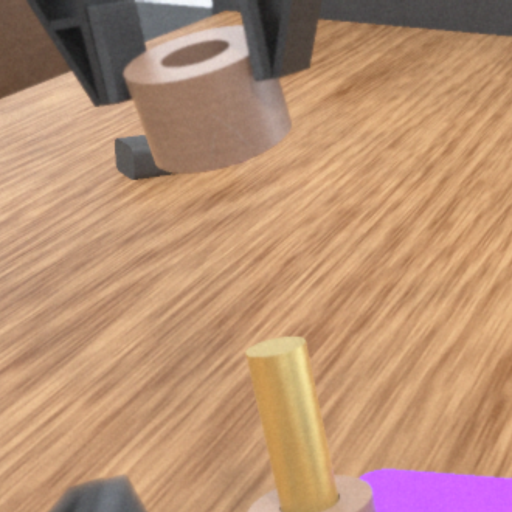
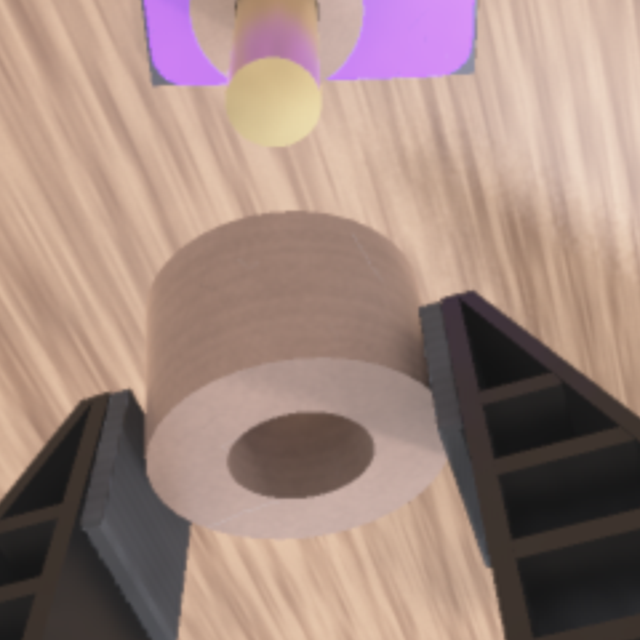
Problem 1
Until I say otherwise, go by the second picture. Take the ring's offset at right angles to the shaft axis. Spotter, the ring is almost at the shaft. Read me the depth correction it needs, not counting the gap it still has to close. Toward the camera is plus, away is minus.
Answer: +3.9 mm
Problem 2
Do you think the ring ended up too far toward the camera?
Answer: No
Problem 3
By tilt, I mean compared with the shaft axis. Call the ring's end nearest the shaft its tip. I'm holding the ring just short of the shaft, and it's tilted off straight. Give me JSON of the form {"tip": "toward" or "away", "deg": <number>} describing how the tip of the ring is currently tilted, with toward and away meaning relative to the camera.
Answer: {"tip": "toward", "deg": 13.2}
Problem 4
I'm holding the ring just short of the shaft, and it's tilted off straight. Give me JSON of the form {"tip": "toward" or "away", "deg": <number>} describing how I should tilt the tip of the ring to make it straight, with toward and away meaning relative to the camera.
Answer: {"tip": "away", "deg": 13.2}
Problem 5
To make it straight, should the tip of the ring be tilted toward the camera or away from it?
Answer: The tip should be tilted 13.2° away from the camera.
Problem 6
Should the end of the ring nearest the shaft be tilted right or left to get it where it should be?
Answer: right
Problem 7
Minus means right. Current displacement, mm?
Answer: -2.0 mm
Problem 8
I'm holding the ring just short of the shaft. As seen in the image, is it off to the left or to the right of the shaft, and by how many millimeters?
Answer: To the right, 2.0 mm
